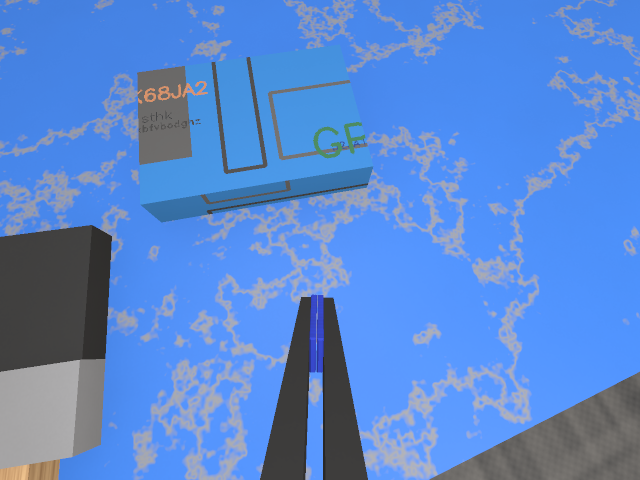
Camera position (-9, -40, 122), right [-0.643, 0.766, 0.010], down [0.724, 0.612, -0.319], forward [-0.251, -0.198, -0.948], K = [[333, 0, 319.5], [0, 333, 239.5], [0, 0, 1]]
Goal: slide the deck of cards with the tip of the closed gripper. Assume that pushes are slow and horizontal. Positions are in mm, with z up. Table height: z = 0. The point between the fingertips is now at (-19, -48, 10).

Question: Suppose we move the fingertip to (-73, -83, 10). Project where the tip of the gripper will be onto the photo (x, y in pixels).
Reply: (338, 146)

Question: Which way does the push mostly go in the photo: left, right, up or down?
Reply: up

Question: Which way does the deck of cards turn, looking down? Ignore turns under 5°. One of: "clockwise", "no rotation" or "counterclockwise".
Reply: counterclockwise
